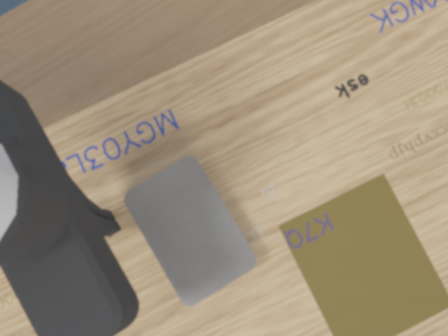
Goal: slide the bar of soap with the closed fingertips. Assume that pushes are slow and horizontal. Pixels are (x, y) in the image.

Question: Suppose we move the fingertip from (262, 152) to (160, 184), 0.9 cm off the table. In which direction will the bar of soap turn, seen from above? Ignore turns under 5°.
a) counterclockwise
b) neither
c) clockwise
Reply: a
